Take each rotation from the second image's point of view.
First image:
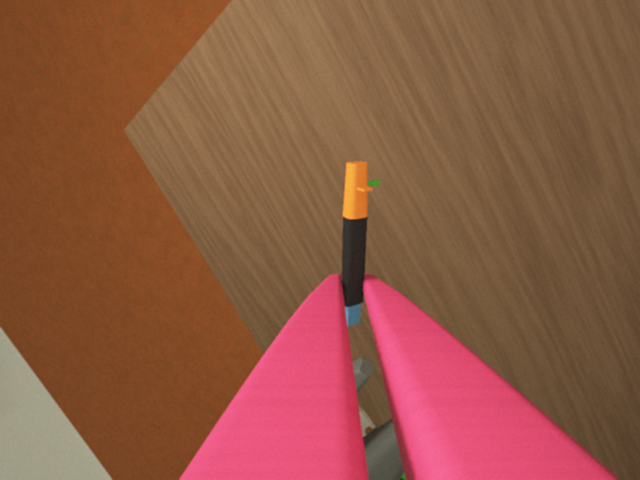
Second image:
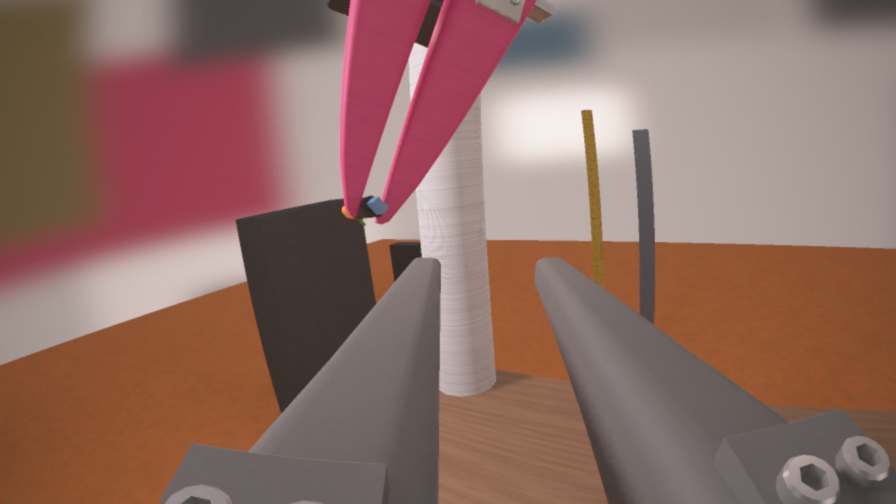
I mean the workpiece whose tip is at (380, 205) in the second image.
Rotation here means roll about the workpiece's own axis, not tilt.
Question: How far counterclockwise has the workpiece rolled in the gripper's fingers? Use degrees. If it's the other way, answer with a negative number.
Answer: -30
